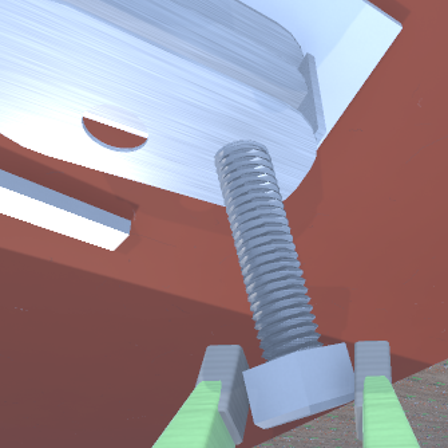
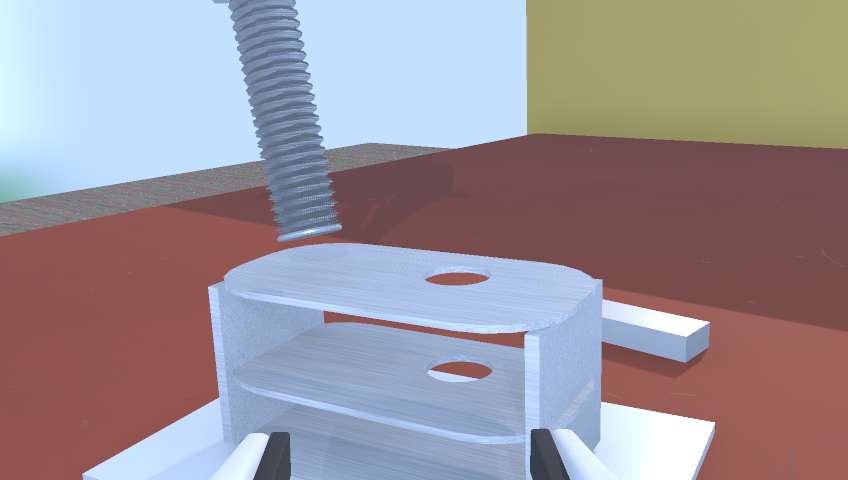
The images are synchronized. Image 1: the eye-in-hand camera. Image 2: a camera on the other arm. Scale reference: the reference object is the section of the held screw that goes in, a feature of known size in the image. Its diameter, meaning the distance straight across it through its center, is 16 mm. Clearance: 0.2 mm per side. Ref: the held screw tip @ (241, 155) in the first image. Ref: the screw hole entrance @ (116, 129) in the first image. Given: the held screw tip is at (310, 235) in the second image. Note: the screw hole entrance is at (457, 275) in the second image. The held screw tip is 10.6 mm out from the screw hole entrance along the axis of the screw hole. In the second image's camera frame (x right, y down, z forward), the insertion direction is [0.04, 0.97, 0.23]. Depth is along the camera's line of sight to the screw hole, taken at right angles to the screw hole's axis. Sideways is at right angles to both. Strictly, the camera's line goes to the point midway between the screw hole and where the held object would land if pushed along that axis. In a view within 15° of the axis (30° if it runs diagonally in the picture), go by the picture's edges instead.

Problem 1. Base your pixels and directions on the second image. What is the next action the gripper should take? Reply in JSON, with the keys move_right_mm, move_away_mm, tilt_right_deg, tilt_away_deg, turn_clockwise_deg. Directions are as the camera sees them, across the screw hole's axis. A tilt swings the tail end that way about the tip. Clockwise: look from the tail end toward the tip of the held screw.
{"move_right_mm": 34.1, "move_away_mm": -3.4, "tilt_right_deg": 9, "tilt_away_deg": -15, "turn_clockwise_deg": 0}
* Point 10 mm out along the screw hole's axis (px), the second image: (455, 234)
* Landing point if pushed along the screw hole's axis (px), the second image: (313, 279)
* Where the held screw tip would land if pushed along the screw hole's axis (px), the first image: (241, 131)
